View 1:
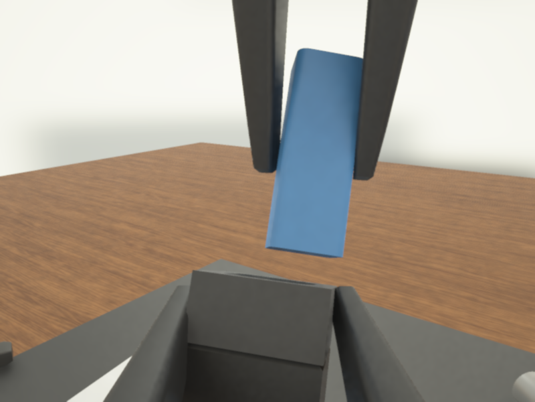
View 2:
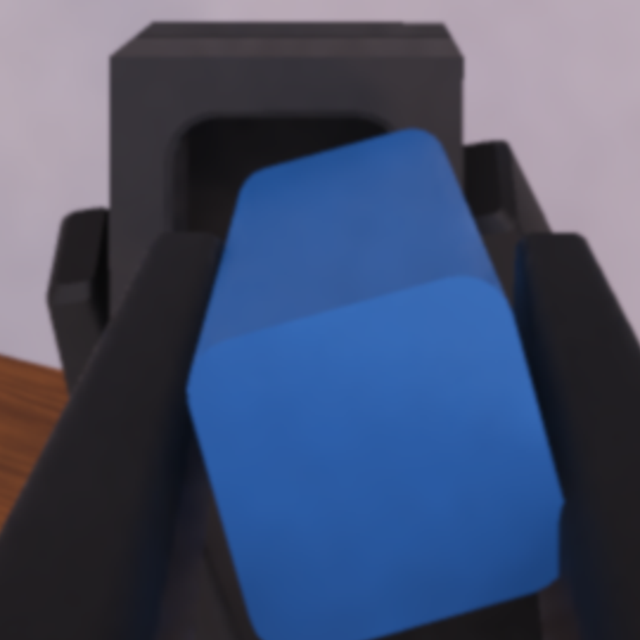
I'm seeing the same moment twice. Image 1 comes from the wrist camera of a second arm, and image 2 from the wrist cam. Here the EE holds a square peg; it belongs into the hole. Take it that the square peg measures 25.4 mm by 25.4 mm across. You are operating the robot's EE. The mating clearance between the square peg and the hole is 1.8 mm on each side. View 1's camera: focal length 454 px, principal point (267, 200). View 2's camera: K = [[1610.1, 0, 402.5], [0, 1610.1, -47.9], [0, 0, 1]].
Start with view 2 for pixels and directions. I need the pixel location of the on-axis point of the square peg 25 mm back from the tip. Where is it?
(366, 306)
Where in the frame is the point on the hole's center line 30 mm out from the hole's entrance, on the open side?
(275, 296)
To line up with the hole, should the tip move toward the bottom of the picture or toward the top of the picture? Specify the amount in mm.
0.2 mm down
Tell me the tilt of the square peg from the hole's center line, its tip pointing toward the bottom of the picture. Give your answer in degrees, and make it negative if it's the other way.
0
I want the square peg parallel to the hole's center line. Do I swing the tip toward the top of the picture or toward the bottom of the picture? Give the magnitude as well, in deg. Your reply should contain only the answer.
0 degrees
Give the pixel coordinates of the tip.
(361, 250)
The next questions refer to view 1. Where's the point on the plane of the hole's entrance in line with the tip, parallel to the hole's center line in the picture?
(298, 282)
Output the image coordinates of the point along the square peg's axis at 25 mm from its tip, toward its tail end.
(311, 184)
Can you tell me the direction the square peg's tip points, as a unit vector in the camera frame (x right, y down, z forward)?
[-0.14, 0.98, -0.14]
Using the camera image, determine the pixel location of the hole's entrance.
(272, 278)
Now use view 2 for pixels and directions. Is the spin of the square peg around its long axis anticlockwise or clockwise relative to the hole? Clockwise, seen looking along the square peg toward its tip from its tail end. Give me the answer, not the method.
anticlockwise
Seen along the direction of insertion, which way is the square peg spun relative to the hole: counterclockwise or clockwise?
It's spun counterclockwise.
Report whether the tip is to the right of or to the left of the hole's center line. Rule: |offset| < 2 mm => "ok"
right
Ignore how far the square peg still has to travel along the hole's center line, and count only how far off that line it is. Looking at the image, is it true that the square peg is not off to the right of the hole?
No
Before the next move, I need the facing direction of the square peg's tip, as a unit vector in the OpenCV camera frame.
[-0.05, -0.05, 1.00]
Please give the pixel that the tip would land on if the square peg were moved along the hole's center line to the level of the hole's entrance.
(361, 230)
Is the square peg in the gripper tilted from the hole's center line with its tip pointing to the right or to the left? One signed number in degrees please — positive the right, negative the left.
-1
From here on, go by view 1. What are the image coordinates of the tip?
(301, 252)
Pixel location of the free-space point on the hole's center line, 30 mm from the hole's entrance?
(282, 196)
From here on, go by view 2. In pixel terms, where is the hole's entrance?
(286, 232)
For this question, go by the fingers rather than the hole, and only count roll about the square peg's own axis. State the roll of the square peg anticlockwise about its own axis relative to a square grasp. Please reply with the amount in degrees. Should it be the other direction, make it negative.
15
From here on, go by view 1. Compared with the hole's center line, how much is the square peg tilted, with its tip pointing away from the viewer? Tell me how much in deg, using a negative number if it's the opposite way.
0
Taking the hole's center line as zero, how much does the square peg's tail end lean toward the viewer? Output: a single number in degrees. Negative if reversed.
0
